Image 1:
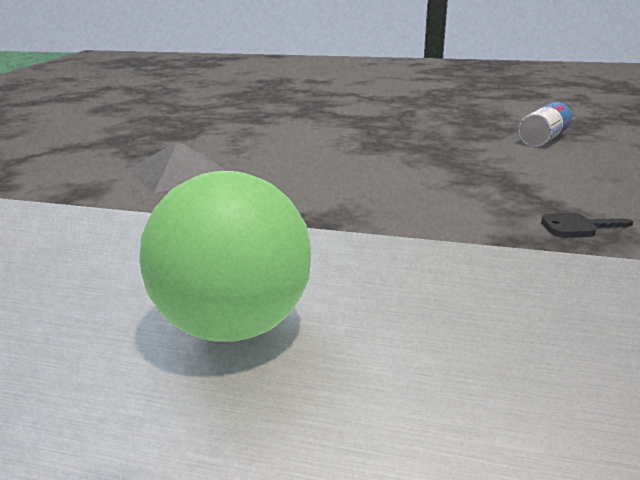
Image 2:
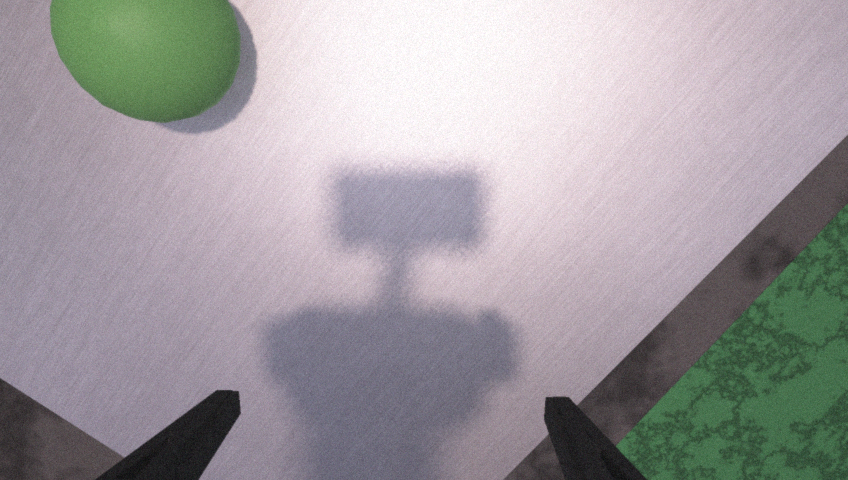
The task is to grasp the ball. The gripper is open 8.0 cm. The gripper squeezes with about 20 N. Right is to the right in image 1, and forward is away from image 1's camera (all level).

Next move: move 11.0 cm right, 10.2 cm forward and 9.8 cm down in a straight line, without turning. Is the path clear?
No
